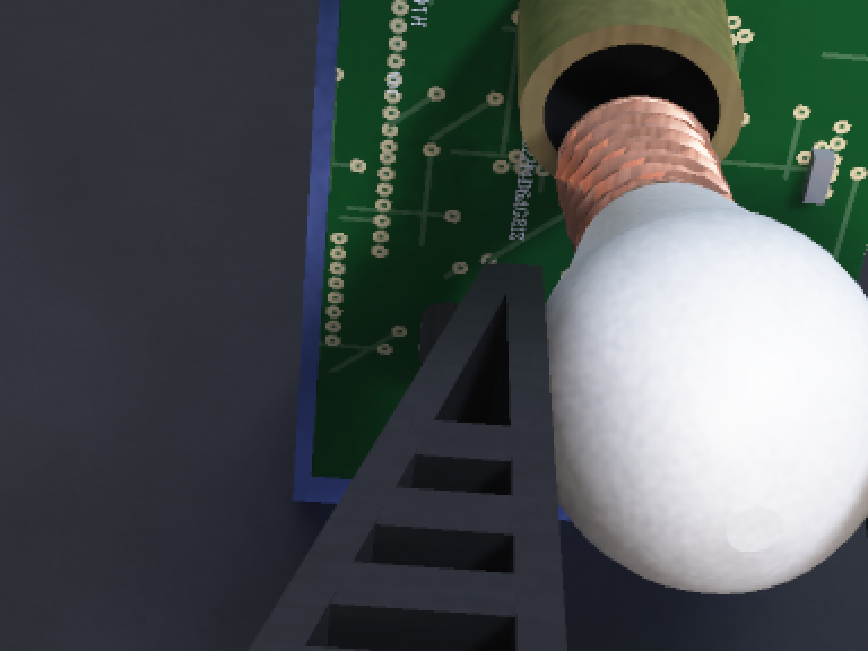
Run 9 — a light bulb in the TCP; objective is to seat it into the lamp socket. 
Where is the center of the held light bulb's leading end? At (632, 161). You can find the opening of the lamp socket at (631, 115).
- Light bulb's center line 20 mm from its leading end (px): (679, 305)
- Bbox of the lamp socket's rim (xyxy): [543, 44, 719, 181]
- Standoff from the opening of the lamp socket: 4.3 mm
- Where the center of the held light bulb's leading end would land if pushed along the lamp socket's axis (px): (628, 129)
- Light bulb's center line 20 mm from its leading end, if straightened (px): (649, 336)
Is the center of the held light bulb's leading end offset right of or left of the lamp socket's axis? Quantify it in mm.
0.4 mm left
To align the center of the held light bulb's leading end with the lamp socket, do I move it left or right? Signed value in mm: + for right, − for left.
0.4
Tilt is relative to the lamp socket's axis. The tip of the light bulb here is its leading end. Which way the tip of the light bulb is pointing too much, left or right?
It points too much to the left.
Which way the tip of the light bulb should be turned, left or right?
It should be turned to the right.
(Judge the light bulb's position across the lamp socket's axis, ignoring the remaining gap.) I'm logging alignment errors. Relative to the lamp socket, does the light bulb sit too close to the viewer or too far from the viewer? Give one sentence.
It sits too far from the viewer.
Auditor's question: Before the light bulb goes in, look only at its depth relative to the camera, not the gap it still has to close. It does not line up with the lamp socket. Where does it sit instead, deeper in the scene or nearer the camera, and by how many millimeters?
Deeper in the scene, 1.6 mm
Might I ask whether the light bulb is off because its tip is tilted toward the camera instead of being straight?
No
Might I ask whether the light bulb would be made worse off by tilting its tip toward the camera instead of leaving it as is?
No
